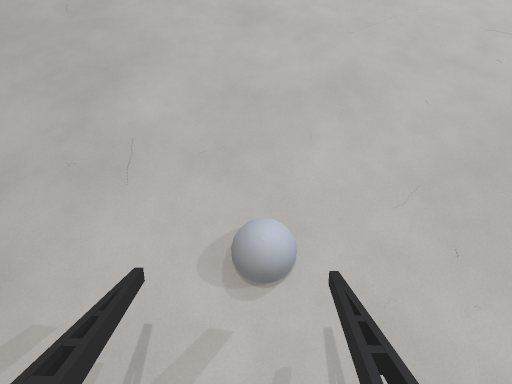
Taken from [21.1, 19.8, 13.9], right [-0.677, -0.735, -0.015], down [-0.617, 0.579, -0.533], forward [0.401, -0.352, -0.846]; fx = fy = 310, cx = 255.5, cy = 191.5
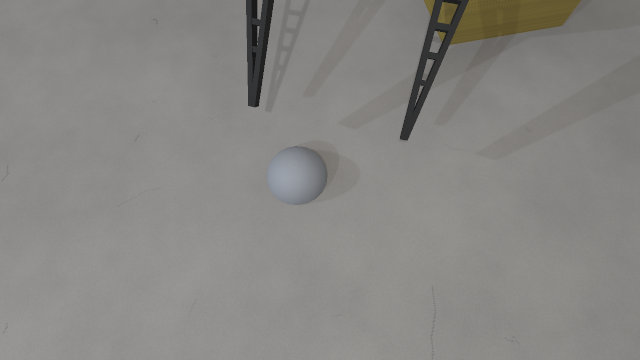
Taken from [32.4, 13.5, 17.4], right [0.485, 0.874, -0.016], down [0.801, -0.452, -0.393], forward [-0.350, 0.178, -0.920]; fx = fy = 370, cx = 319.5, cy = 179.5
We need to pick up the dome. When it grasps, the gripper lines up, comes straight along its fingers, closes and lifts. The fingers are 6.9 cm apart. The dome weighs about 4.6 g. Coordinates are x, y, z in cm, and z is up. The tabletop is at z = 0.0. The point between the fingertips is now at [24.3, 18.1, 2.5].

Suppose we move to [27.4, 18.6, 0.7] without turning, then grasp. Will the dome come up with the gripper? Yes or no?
No

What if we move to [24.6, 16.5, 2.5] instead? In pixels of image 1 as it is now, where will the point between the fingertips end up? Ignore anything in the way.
[261, 243]
